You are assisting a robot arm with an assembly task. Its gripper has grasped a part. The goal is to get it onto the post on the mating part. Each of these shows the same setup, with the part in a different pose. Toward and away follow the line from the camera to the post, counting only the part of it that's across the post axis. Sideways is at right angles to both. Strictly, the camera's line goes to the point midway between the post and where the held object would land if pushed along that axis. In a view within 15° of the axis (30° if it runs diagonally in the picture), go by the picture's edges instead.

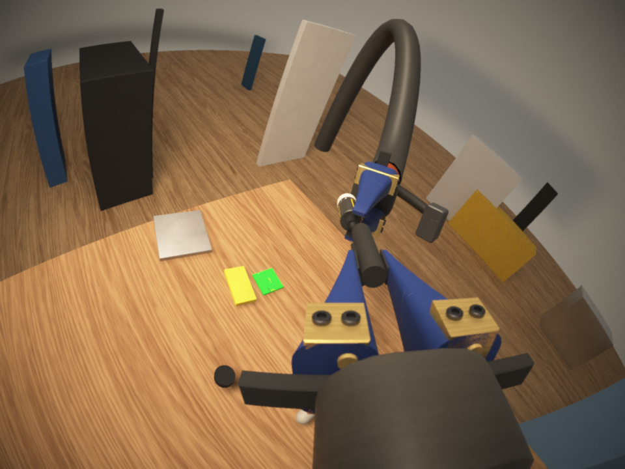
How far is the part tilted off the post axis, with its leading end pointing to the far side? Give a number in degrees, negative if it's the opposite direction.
0
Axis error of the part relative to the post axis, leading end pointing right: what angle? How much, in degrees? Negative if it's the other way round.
0
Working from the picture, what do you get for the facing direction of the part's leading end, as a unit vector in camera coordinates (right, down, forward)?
[0.04, -0.39, 0.92]

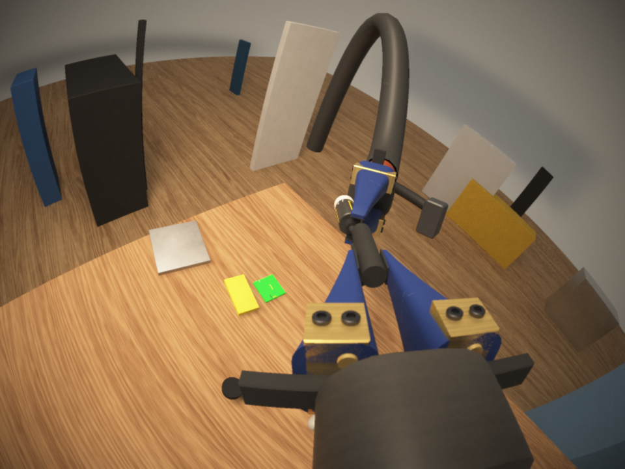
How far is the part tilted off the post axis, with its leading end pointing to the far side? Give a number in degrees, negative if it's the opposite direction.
1
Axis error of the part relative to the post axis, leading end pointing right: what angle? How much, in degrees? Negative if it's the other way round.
2
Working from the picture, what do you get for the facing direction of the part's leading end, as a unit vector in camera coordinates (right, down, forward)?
[0.04, -0.39, 0.92]

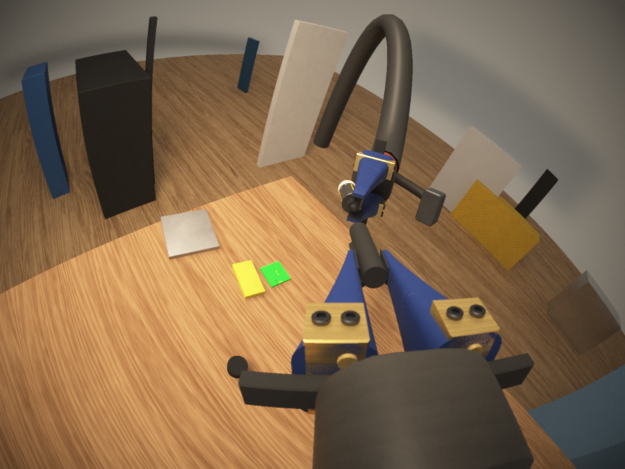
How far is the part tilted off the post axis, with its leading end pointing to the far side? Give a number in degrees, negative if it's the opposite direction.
-1
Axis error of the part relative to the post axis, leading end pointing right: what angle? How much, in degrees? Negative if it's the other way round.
-1
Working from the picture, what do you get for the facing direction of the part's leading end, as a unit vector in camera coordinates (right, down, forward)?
[0.01, -0.41, 0.91]

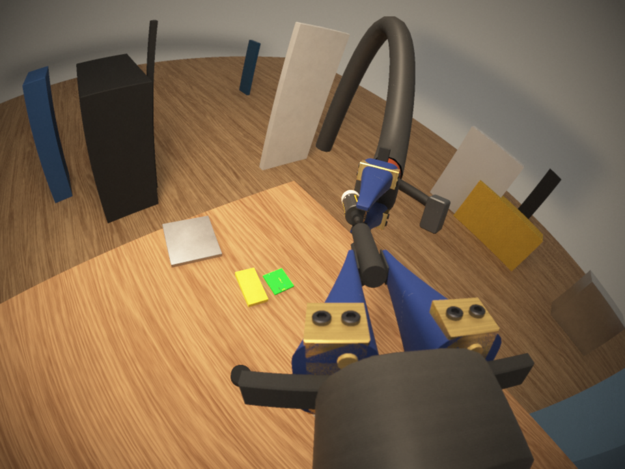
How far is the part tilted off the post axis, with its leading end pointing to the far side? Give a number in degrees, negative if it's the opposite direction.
0
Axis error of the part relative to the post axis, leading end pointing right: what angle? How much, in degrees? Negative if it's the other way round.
0
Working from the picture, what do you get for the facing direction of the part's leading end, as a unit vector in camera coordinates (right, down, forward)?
[0.04, -0.39, 0.92]

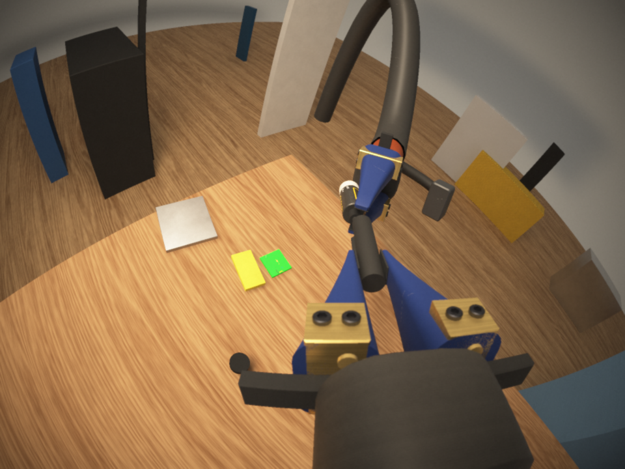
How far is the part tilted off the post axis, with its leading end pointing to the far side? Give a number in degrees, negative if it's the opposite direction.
-3
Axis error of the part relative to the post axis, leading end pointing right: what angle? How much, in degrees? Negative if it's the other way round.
1
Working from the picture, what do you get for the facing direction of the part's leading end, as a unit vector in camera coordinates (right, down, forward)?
[0.04, -0.54, 0.84]

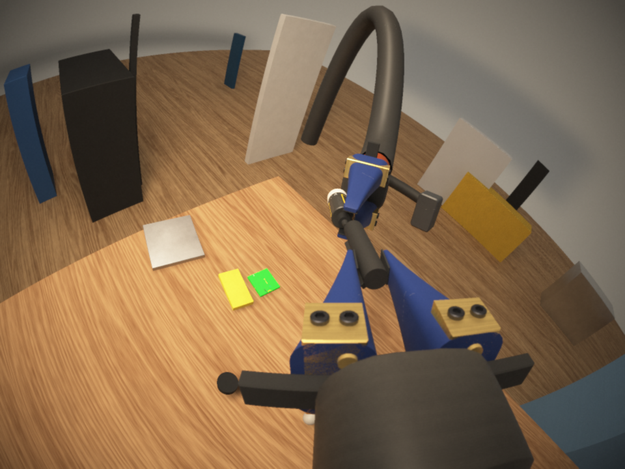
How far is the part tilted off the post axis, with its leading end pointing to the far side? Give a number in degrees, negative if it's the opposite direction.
-3
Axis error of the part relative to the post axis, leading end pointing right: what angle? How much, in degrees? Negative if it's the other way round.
-3
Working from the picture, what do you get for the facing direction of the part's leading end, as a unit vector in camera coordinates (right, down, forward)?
[-0.07, -0.44, 0.89]

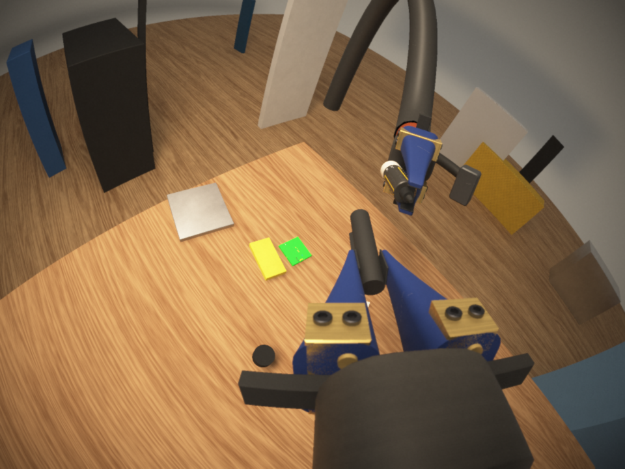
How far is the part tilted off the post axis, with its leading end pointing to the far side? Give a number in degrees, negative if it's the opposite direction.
-9
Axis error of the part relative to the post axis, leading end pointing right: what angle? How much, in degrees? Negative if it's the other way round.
4
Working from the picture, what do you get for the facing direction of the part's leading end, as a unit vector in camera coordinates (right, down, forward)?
[0.01, -0.66, 0.75]

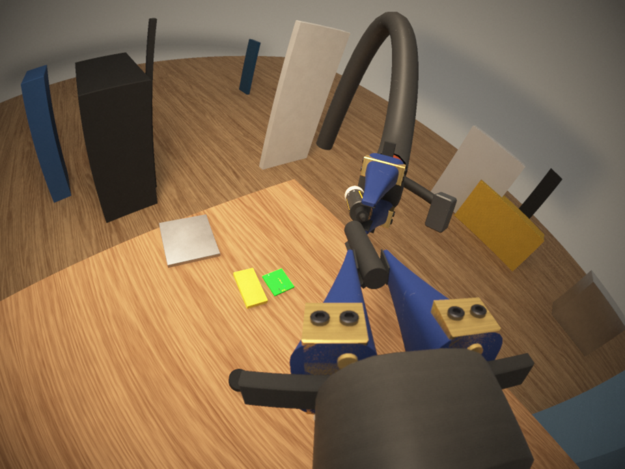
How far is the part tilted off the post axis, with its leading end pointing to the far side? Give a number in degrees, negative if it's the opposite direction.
-5
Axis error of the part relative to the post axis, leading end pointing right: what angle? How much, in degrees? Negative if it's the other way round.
-5
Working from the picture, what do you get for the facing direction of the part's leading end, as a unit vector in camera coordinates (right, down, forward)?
[-0.07, -0.43, 0.90]
